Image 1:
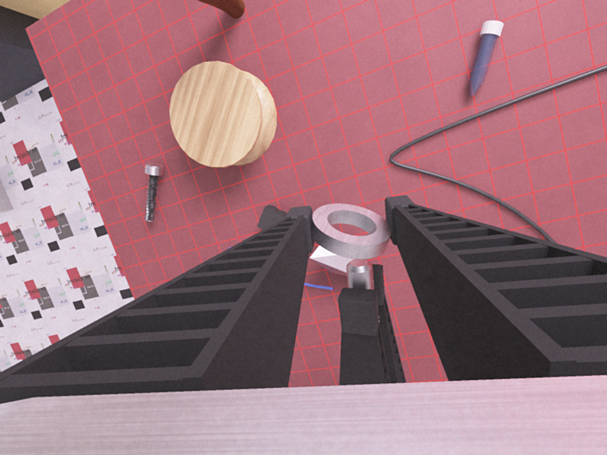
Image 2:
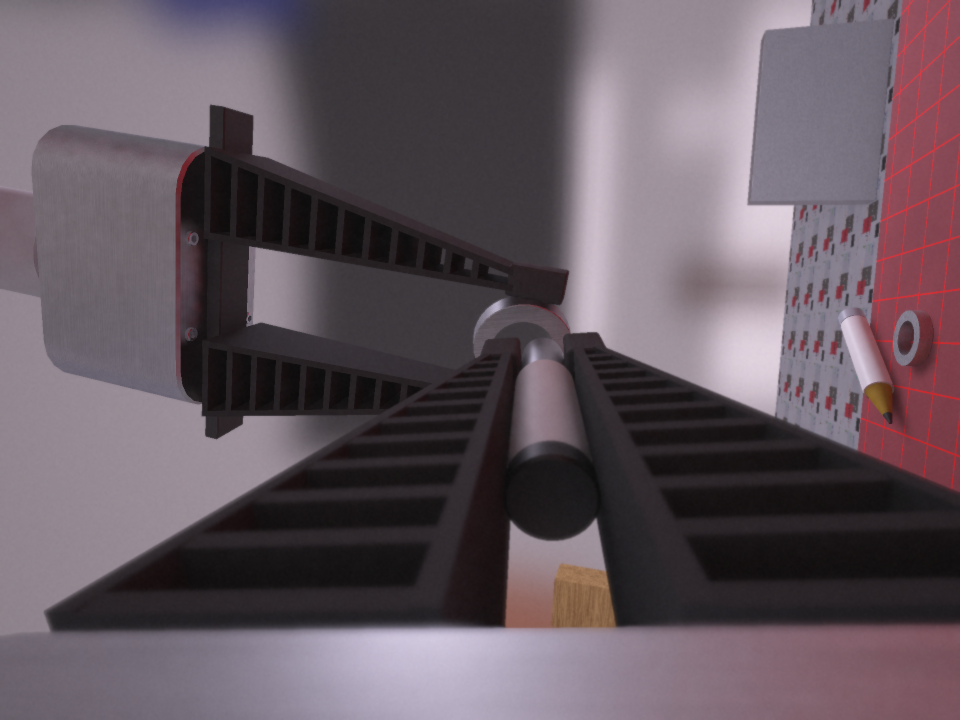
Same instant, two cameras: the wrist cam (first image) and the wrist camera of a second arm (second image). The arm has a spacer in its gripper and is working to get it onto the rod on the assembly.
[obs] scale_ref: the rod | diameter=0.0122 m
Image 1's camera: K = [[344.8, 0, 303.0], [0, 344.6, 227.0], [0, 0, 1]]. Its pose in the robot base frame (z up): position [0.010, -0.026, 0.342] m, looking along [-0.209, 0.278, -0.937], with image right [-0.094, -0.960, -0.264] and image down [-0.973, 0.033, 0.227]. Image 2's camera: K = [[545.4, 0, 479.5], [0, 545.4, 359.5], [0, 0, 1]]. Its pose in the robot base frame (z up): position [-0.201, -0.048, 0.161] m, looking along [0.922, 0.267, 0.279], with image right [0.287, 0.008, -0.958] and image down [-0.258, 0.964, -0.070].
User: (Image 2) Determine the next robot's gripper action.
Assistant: Tilt the spacer's tail end 3° right and 18° away from the camera, pivoting on its leading end. Shift the spacer 6 mm right. Then guide it straight on.
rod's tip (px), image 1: (358, 262)
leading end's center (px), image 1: (348, 236)
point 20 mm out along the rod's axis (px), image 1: (355, 222)
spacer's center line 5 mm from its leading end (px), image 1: (351, 226)
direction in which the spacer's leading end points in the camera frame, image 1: [-0.14, 0.85, 0.51]
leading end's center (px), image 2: (522, 349)
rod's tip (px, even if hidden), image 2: (542, 355)
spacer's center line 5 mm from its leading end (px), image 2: (522, 341)
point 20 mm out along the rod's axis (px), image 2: (541, 340)
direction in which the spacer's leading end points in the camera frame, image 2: [-0.02, 0.55, -0.84]
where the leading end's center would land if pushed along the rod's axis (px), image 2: (521, 362)
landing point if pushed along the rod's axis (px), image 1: (352, 269)
